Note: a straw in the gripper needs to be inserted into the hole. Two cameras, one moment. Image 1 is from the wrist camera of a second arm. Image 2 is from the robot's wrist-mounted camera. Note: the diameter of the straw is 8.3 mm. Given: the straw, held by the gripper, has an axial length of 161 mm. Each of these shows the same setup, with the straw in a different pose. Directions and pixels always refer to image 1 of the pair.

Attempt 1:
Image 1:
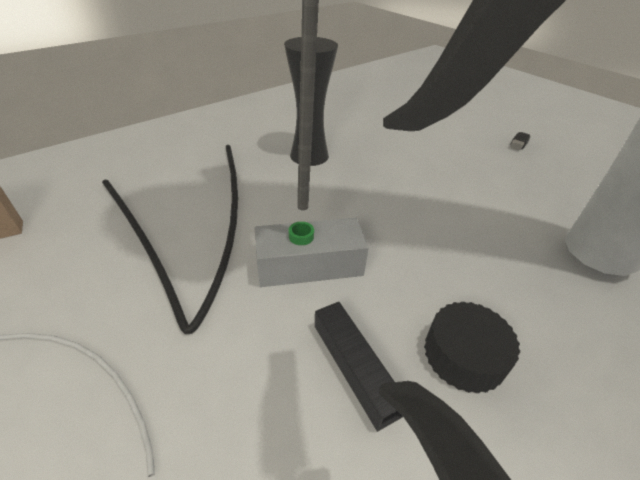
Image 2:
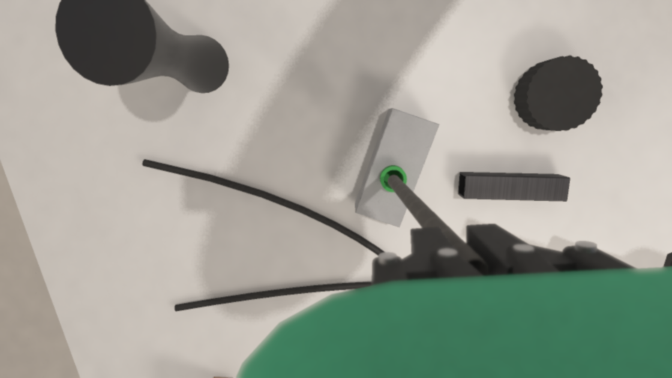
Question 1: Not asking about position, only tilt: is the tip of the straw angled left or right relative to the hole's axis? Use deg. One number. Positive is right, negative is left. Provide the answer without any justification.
-1.5
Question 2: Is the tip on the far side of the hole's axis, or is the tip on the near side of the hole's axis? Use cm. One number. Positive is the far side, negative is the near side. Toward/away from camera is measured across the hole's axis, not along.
+0.30
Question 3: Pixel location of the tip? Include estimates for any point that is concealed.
(302, 206)

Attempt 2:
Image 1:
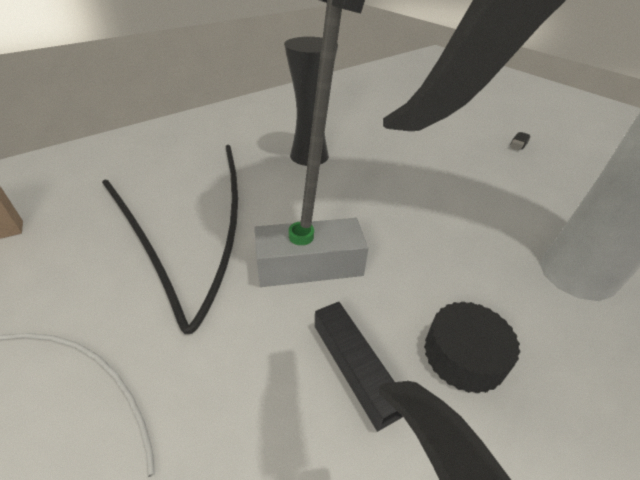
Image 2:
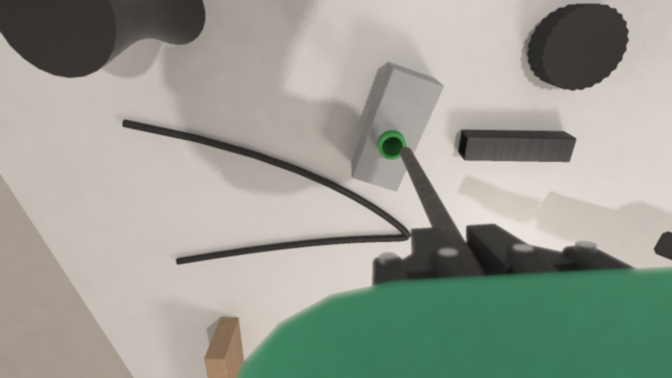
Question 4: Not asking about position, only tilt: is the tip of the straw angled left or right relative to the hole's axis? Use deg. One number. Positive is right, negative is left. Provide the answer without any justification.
-5.7
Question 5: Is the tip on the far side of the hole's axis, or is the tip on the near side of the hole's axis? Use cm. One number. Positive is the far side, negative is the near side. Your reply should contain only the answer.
-0.73
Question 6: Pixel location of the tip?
(305, 224)
